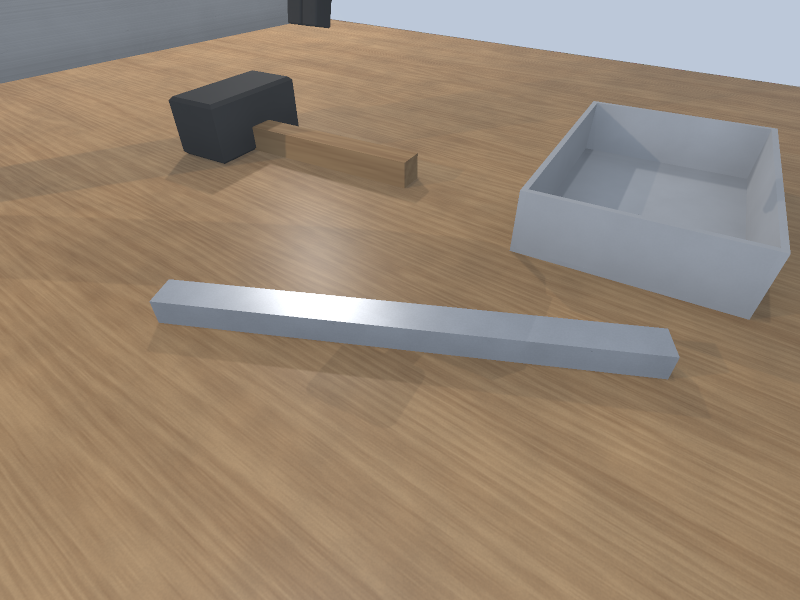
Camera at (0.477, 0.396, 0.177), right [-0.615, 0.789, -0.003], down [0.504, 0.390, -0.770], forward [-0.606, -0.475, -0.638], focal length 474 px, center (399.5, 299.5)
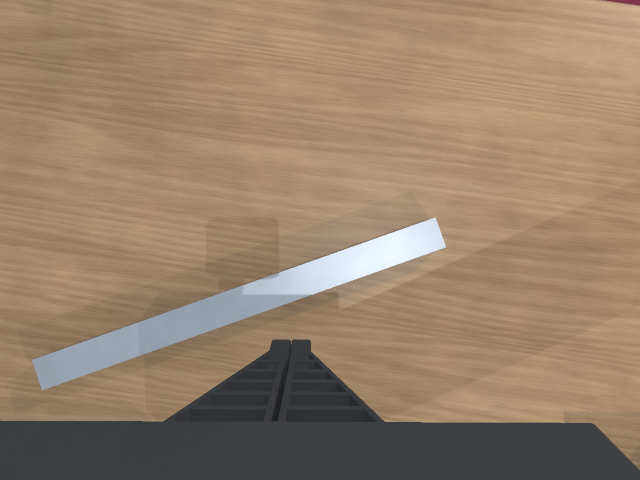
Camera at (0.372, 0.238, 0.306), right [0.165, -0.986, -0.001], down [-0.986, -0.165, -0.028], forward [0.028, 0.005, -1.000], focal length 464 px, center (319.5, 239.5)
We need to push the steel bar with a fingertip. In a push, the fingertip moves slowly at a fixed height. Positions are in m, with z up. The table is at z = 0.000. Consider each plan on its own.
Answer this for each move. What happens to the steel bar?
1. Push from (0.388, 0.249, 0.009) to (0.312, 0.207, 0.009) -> It slides, and turns clockwise by about 30° (seen from above).
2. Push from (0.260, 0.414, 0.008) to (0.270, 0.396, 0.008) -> It slides along with almost no turn.
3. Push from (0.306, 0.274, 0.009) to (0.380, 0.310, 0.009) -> It slides, and turns clockwise by about 20° (seen from above).
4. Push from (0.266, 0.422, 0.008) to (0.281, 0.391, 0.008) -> It slides along with almost no turn.
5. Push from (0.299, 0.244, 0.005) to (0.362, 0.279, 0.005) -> It slides, and turns counterclockwise by about 15° (seen from above).
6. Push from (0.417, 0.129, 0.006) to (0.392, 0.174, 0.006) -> It slides along with almost no turn.
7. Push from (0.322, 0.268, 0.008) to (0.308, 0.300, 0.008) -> It slides along with almost no turn.
